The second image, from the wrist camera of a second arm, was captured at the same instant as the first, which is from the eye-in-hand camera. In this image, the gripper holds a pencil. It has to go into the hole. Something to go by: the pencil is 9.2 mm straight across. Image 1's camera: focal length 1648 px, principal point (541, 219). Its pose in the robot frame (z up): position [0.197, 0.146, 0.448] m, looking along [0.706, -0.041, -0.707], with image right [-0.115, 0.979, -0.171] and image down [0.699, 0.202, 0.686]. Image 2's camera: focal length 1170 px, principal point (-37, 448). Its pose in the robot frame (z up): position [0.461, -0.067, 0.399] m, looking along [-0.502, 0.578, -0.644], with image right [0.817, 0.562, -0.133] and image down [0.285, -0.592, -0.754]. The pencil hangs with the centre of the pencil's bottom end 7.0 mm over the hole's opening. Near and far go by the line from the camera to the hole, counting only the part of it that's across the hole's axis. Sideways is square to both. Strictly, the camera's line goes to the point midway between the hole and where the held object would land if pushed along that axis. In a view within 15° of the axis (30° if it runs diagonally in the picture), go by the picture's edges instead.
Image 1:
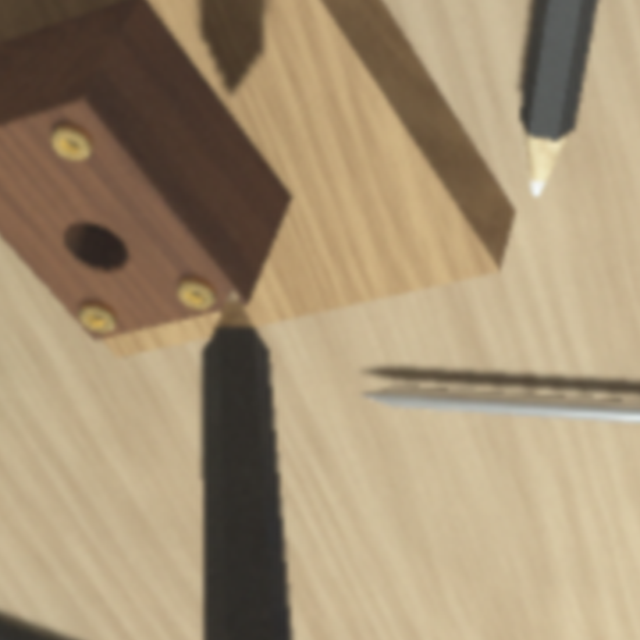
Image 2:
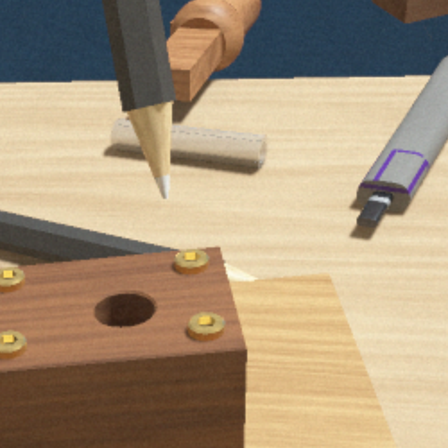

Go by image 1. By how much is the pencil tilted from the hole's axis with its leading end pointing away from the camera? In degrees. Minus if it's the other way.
25
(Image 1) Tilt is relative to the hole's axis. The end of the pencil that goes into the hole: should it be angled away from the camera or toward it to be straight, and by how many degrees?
Toward the camera, 25°
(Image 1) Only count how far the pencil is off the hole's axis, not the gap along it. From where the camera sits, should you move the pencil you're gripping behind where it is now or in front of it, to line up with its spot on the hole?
Behind
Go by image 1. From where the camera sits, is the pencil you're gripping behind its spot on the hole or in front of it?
In front
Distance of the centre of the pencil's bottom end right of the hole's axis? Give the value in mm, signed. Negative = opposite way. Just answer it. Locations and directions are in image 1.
21
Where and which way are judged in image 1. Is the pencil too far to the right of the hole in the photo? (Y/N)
Y
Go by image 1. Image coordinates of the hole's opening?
(94, 247)
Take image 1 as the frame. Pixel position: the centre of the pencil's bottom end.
(233, 294)
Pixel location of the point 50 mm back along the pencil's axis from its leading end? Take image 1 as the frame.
(242, 501)
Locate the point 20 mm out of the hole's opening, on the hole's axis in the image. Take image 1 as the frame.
(42, 347)
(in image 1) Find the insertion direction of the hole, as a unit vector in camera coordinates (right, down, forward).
[0.17, -0.69, 0.71]
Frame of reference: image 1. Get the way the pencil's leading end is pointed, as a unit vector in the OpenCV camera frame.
[-0.19, -0.44, 0.88]
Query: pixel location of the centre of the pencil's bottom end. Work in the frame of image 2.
(165, 198)
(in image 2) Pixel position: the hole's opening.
(124, 308)
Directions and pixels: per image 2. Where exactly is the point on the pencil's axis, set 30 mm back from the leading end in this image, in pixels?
(133, 20)
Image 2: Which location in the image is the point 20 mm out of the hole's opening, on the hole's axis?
(118, 199)
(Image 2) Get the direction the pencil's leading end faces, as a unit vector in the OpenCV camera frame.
[0.22, 0.95, 0.23]
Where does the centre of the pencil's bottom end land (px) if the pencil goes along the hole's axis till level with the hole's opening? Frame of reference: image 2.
(166, 233)
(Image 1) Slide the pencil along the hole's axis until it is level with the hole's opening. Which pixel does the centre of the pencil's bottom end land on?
(247, 260)
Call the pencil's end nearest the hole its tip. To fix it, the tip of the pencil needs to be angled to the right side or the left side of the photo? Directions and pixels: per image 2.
It needs to be angled to the left side.
